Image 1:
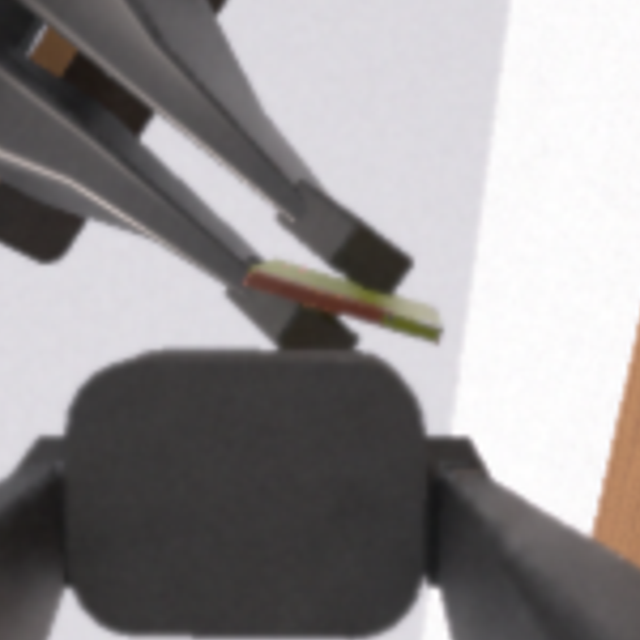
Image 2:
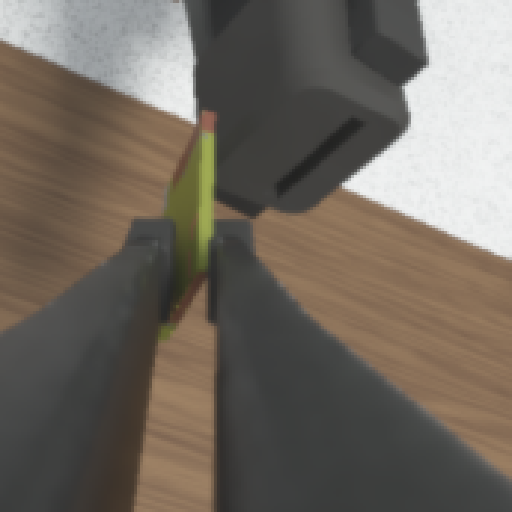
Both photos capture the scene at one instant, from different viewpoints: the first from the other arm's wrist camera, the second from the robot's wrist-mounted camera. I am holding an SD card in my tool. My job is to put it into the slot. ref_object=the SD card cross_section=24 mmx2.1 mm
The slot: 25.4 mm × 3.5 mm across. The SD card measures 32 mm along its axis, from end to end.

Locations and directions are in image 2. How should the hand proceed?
Tilt the SD card's rear end 5° to the right, pivoting on its leading end. Roll it 16° clockwise, as seen from its rear end. Shift the SD card 22 mm to the right and 6 mm further from the camera. Then guide it straight in.

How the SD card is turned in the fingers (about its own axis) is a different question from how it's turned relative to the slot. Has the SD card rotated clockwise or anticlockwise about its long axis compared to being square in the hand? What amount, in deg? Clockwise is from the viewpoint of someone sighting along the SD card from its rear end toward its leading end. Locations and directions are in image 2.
18° clockwise
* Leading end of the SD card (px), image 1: (343, 307)
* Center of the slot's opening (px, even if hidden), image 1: (260, 483)
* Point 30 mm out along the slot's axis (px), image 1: (272, 451)
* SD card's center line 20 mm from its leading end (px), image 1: (350, 295)
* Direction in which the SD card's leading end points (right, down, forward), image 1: [-0.09, 0.21, -0.97]
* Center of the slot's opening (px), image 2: (312, 160)
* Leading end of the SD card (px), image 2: (188, 154)
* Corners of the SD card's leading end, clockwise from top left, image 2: (203, 109), (215, 112), (174, 194), (163, 191)
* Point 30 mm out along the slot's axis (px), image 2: (334, 299)
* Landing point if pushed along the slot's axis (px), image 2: (187, 152)
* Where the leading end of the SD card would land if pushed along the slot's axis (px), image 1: (343, 307)

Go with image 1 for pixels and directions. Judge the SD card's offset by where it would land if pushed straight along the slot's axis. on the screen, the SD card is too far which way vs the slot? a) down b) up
b

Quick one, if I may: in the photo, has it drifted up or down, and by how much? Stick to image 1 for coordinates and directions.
Up, 21 mm

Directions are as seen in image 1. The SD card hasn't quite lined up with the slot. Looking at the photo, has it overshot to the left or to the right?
It has overshot to the right.

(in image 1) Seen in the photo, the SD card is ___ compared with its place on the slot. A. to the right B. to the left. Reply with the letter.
A
